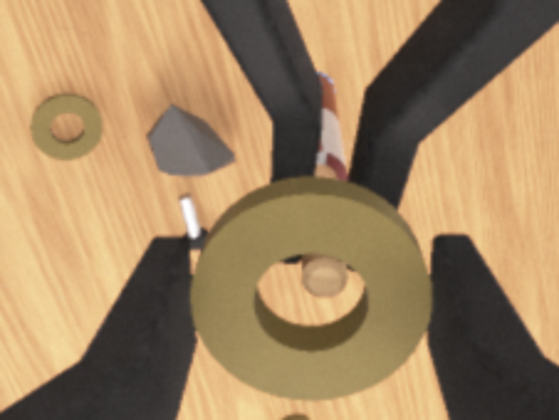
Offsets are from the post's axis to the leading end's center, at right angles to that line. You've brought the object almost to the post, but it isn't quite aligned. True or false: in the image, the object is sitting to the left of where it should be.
True
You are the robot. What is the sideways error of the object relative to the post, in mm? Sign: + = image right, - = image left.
-2.6 mm
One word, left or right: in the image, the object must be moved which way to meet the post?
right
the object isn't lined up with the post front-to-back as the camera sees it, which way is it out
forward, toward the camera
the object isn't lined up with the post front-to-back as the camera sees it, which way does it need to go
back, away from the camera
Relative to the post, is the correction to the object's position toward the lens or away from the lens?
Away from the lens
